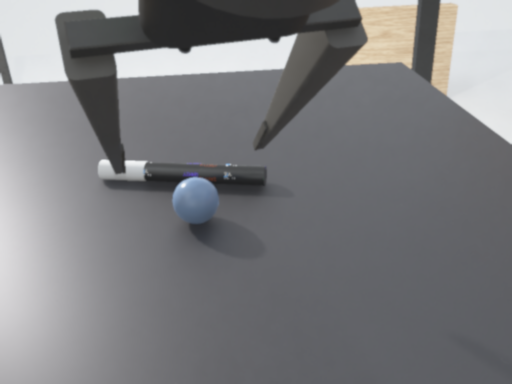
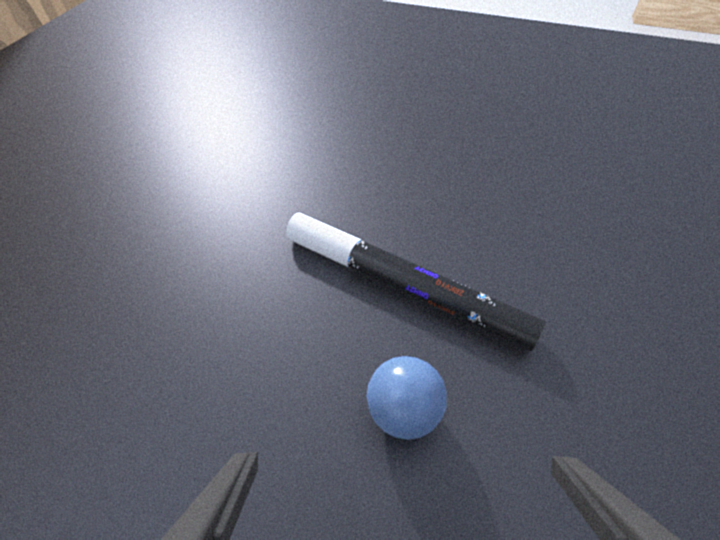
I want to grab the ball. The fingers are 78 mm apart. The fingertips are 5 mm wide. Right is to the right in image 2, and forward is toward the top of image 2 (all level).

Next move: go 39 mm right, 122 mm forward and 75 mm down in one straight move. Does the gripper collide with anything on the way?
Yes
